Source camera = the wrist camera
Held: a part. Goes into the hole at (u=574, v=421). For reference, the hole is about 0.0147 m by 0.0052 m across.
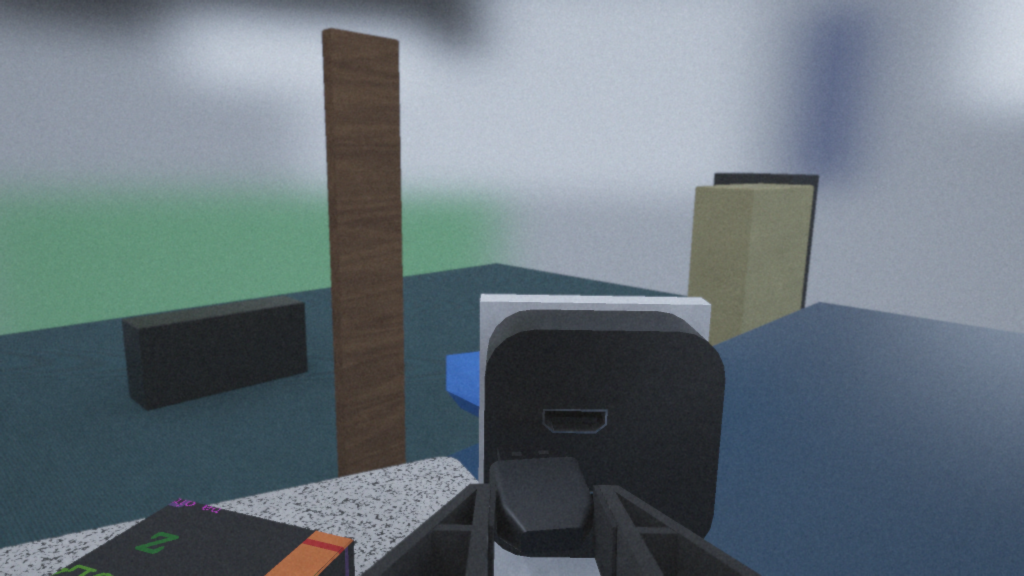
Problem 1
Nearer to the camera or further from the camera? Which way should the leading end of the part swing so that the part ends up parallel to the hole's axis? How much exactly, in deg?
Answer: further, 10.4°

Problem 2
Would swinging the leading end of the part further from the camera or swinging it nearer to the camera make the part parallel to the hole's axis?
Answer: further

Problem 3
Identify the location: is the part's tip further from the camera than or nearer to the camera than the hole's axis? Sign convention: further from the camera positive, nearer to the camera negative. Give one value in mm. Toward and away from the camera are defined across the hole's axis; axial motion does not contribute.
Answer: 2

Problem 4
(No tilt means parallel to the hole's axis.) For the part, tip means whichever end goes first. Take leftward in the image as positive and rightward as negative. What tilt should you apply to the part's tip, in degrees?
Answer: -6.1°

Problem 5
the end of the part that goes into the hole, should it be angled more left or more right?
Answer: right
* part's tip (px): [526, 450]
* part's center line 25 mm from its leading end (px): [547, 524]
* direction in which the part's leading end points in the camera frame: [-0.14, -0.35, 0.93]
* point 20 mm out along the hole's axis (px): [584, 458]

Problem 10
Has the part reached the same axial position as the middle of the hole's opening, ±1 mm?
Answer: no
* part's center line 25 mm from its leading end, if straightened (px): [530, 507]
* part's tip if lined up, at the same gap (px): [577, 433]
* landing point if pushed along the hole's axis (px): [525, 437]
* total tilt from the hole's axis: 12.0°
